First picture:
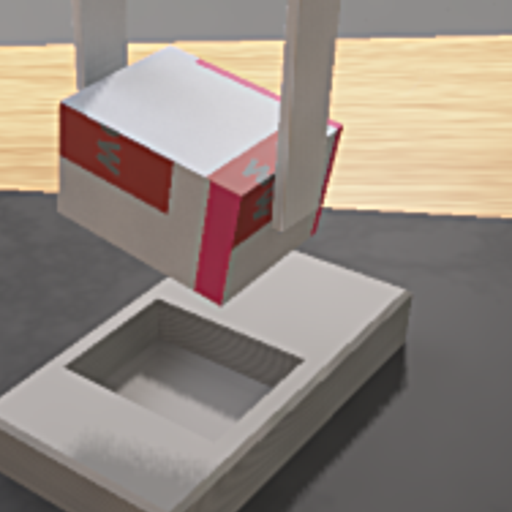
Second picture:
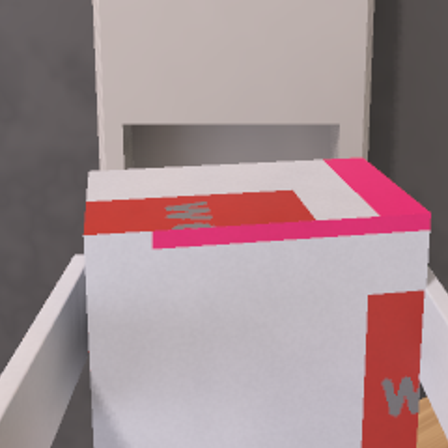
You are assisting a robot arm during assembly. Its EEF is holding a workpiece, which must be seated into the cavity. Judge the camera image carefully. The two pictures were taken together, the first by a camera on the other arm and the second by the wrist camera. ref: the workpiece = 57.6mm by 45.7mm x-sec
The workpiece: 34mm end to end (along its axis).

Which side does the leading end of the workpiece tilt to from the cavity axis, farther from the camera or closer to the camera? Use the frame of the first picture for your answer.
farther

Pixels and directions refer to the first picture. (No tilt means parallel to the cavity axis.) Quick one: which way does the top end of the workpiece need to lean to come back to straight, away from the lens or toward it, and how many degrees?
Away from the lens, 6°

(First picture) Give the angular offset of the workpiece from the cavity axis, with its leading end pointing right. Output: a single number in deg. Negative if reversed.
-8

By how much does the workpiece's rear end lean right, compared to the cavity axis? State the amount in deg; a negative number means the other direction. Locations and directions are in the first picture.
8

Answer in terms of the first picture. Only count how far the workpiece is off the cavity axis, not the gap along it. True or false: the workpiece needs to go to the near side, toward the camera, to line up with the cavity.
True

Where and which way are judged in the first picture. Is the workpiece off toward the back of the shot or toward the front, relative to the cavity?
Toward the back

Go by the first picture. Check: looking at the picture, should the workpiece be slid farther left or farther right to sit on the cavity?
Farther left
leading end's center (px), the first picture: (187,222)
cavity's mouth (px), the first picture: (183,363)
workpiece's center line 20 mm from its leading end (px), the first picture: (196,160)
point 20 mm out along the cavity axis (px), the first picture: (181,310)
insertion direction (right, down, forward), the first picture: [0.05, 0.76, 0.65]
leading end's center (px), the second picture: (230,266)
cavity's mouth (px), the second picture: (231,206)
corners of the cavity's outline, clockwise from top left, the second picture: (122,124), (339,124), (334,284), (128,284)
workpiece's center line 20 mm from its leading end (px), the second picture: (247,311)
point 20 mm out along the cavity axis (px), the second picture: (230,233)
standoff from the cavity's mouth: 48.2 mm
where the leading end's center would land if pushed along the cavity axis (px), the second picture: (231,193)
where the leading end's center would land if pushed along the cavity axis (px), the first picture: (191,357)
